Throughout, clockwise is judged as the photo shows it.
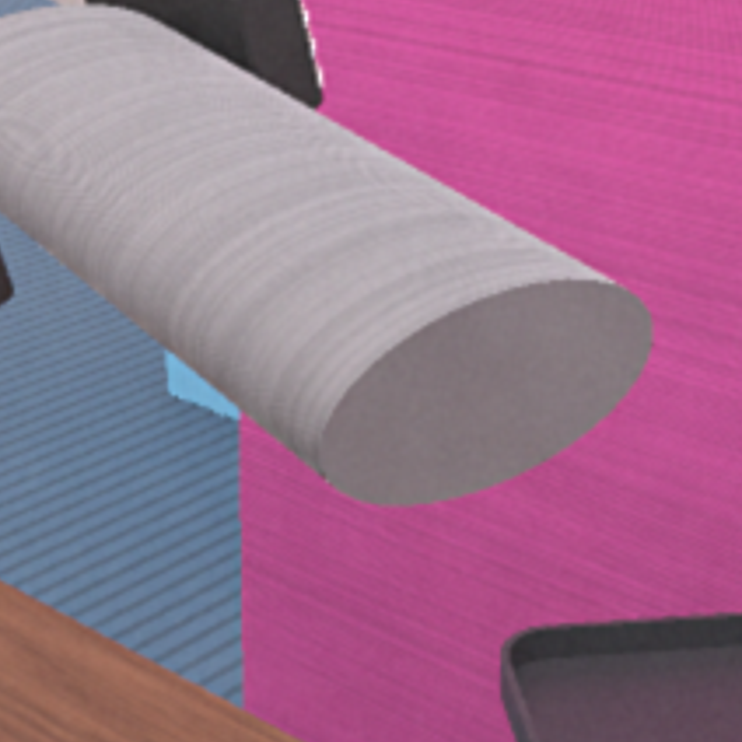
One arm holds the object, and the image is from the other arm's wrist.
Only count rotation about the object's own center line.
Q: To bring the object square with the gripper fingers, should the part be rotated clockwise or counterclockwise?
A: Counterclockwise
